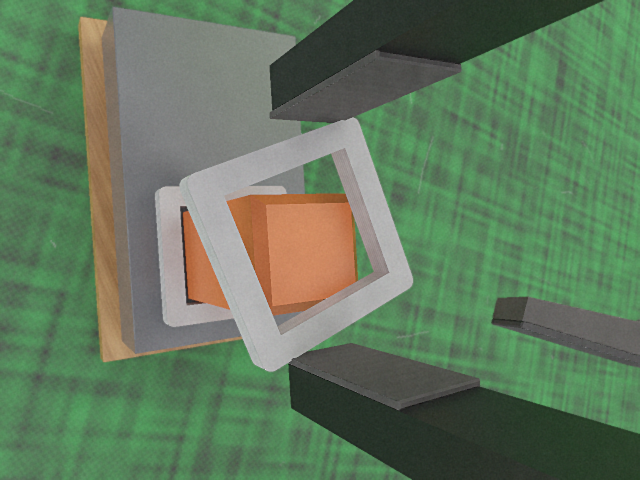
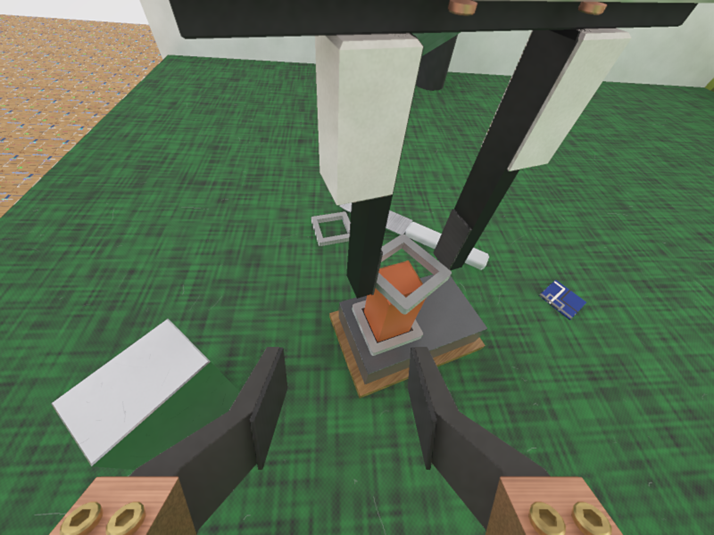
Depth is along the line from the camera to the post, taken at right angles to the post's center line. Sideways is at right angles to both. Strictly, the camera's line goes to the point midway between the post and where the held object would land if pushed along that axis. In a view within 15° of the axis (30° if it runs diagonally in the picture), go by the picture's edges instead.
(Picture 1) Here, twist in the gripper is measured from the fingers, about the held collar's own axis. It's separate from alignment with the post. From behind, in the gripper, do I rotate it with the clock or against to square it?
with

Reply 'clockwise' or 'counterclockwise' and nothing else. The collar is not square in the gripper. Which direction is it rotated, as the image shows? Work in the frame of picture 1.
counterclockwise

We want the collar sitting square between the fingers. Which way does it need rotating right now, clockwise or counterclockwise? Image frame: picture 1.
It needs rotating clockwise, by 20°.

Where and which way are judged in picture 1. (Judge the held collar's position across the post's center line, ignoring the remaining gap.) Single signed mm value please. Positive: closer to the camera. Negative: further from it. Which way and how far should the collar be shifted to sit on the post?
-2.6

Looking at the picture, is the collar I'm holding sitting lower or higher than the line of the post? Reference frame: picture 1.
higher

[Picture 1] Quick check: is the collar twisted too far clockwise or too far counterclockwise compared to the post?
counterclockwise
